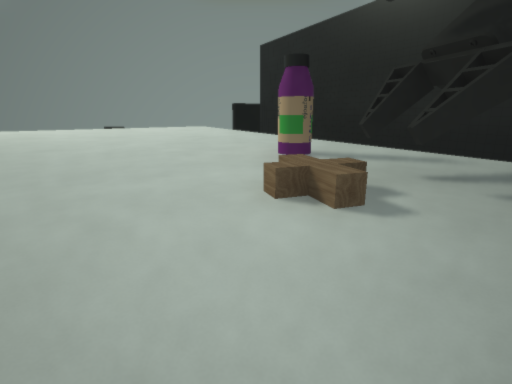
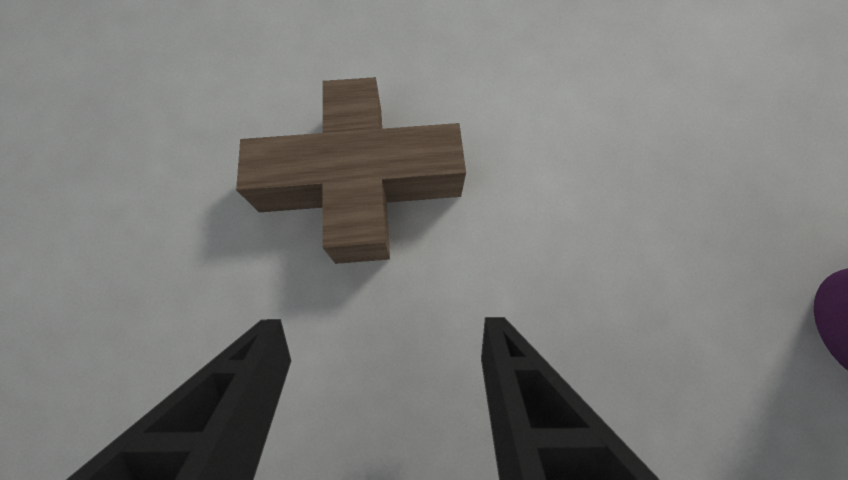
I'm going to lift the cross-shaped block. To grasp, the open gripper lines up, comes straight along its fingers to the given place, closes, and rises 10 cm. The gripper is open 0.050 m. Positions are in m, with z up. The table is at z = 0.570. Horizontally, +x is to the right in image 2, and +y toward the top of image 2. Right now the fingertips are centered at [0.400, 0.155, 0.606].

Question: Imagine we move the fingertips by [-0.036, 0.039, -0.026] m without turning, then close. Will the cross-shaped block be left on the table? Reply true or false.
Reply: true
